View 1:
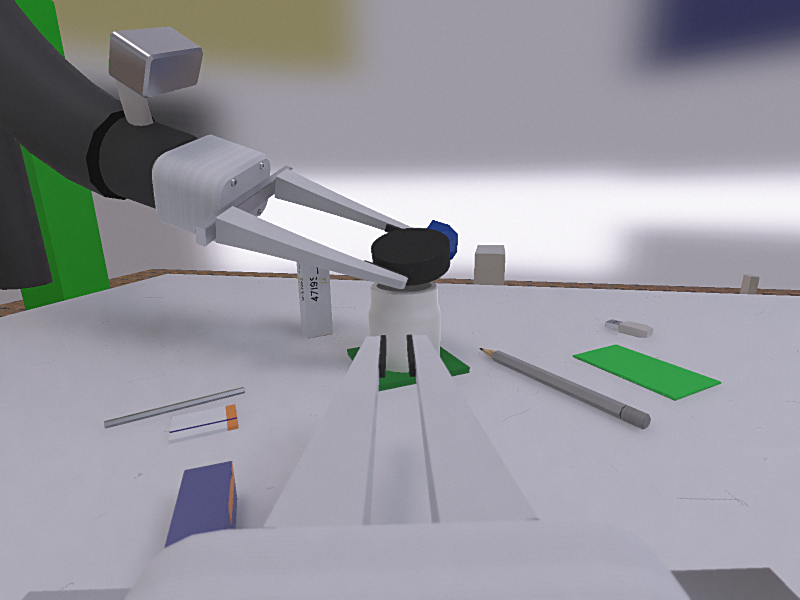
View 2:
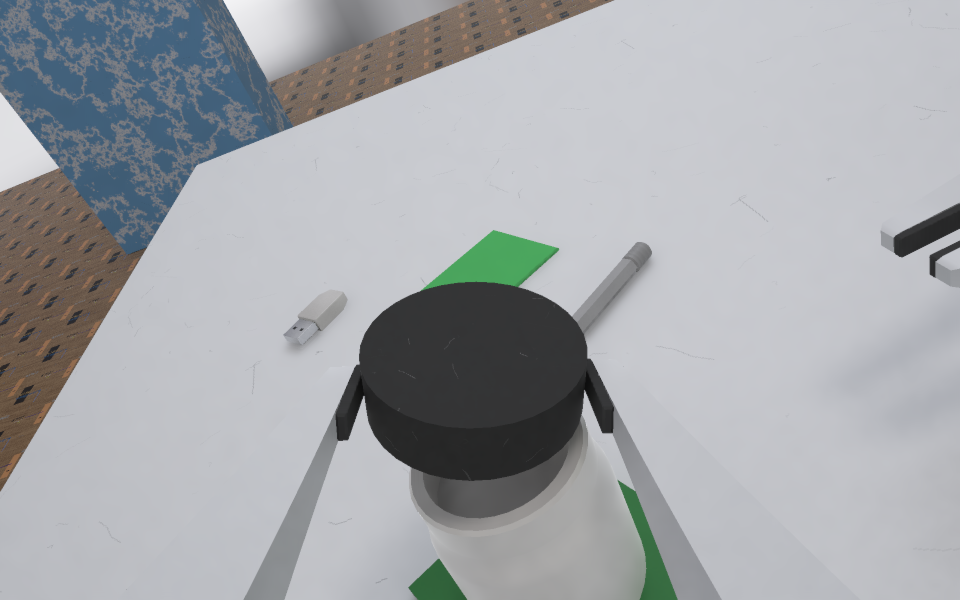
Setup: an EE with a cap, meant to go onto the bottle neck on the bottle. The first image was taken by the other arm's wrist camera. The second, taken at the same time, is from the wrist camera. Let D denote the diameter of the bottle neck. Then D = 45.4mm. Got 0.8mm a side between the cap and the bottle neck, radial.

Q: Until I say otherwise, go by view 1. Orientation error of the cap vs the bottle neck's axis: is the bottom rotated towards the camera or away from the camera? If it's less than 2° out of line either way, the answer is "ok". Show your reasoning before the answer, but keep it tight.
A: If it were straight, the cap would be seen about 80° from end-on
It's seen about 61° from end-on
Its top leans 80 - 61 = 19° towards the camera, so its bottom points away from the camera
Answer: Away
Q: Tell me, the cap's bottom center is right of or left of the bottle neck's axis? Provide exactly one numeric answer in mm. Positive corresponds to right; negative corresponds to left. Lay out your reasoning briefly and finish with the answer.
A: Bottom at (411, 265), bottle neck at (404, 285)
Gap along the axis ≈ 13.4 mm
Pushed straight on, it lands at (411, 285)
Its miss has a component of 7.8 px right
Scale that way ≈ 1.49 px/mm
Offset = 7.8 / 1.49 = 5.2 mm
Answer: 5.2
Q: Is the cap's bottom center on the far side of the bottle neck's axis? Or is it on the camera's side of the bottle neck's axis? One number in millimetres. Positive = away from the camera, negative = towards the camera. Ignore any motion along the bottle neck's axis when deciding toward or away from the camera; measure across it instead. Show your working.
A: View 1: bottom at (411, 265), bottle neck at (404, 285)
View 2: bottom at (474, 397), bottle neck at (494, 451)
Let g be the gap along the axis, d the offset away from view 1's camera, and s the offset to the right in view 1
s ≈ 5.2 mm
In view 1 it looks 12.8 mm out along the axis: 0.97 g + 0.22 d = 12.8
In view 2 it looks 1.7 mm across the axis (right is positive): -1.0 d + 0.08 s = 1.7
Solving: g = 13.5 mm, d = -1.3 mm
Answer: -1.3
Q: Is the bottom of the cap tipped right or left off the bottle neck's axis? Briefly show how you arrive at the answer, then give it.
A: Bottom at (411, 265)
10 mm back along its center line: (410, 252)
If it were straight, that would be at (411, 250)
The difference has a component of 1.2 px left
At about 1.54 px/mm, that's 1.2 / 1.54 = 0.8 mm
Its top leans asin(0.8 / 10) = 5° that way, so its bottom points right
Answer: Right
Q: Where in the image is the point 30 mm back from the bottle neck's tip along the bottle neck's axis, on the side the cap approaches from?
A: (403, 240)
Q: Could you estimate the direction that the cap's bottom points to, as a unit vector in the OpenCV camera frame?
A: [0.09, 0.83, 0.56]
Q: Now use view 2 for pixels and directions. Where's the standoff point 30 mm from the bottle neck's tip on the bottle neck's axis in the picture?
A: (447, 362)
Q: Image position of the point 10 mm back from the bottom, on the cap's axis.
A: (473, 364)
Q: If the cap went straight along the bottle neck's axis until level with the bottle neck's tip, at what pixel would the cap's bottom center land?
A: (493, 434)
